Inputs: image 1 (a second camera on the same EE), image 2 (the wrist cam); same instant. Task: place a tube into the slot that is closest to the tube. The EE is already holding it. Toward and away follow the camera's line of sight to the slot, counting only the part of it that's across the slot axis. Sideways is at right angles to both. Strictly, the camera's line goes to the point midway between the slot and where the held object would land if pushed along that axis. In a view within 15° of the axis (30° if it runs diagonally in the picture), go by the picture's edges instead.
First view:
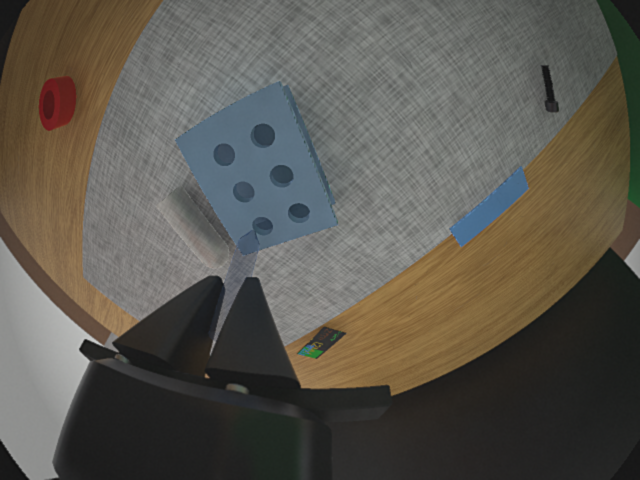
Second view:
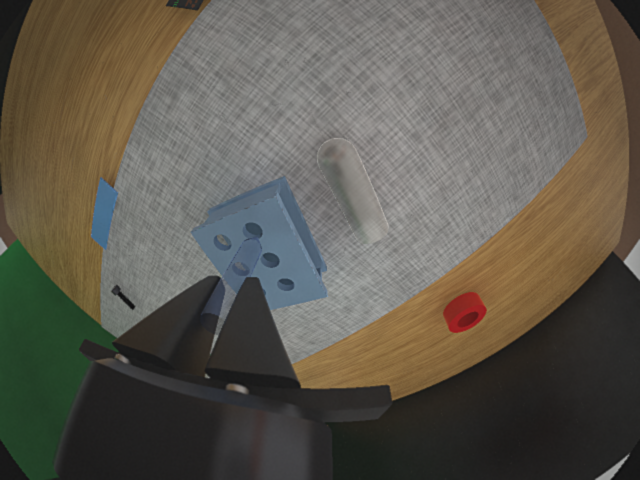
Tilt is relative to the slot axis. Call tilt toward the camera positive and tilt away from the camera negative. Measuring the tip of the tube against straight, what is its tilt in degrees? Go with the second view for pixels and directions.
-5.1°
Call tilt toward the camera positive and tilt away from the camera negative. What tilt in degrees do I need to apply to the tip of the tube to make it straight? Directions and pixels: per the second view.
+5.1°
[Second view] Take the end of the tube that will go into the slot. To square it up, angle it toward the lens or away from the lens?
Toward the lens
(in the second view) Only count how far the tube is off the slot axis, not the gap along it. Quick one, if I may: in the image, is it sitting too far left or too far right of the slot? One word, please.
right
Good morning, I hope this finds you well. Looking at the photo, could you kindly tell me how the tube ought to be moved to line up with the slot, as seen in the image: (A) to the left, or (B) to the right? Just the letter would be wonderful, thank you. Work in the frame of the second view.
A
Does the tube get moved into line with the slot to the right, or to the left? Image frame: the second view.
left
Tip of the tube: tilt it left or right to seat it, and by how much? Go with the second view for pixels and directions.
Left by 3.5°
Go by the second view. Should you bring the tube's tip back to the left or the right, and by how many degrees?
The left, 3.5°
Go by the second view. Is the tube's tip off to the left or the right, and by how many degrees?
The right, 3.5°
